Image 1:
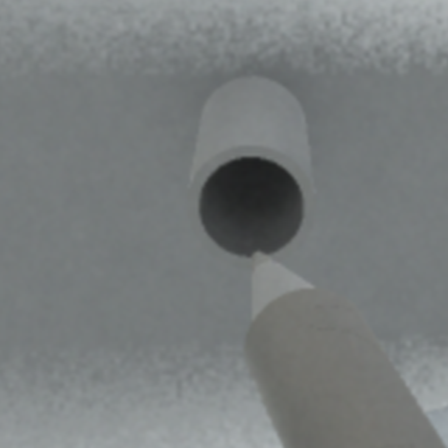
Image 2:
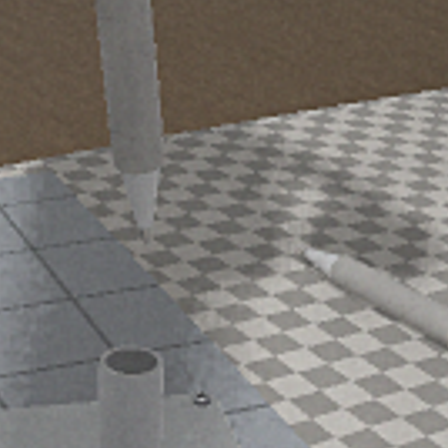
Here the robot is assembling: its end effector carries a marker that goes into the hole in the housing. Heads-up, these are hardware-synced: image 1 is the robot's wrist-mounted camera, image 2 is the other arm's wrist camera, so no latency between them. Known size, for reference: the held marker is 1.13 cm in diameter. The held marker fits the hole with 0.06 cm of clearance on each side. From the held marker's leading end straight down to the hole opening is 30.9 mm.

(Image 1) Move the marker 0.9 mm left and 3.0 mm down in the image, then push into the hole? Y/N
No. Swing the marker's rear end 11° left and 5° up in the image, pivoting on its leading end. Then make that move, and push it straight in.
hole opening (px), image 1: (251, 207)
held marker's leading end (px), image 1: (257, 256)
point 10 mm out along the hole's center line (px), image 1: (251, 229)
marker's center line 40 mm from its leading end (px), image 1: (354, 434)
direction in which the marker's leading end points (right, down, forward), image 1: [-0.35, -0.39, 0.85]
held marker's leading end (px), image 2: (147, 245)
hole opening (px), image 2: (131, 361)
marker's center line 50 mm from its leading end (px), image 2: (127, 49)
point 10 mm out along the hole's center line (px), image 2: (132, 324)
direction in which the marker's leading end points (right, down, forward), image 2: [0.12, 0.74, 0.66]
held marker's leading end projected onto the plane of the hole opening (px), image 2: (144, 363)
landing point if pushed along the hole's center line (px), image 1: (258, 182)

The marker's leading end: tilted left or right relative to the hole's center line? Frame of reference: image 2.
right

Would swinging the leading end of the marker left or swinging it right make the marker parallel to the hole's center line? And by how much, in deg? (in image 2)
left, 6°

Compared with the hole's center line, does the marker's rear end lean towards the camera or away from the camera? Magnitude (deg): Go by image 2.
towards, 11°

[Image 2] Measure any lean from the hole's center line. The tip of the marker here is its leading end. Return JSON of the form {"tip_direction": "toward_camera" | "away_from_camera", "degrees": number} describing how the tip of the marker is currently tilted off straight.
{"tip_direction": "away_from_camera", "degrees": 11}
